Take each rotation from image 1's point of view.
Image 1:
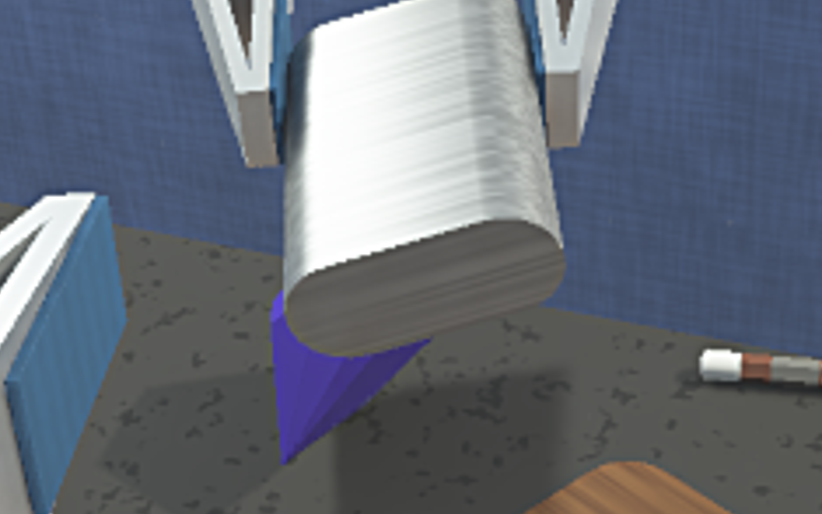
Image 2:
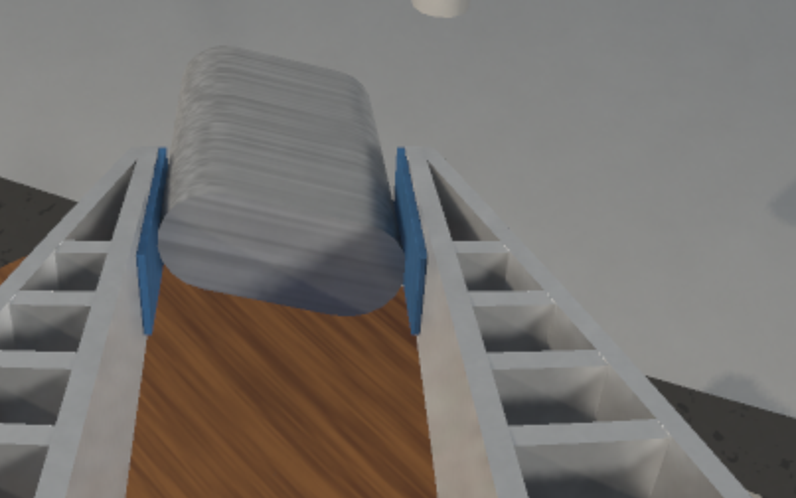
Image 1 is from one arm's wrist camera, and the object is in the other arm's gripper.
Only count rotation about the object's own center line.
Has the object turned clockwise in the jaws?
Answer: no
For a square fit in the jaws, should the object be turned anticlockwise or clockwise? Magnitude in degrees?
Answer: clockwise, 15 degrees
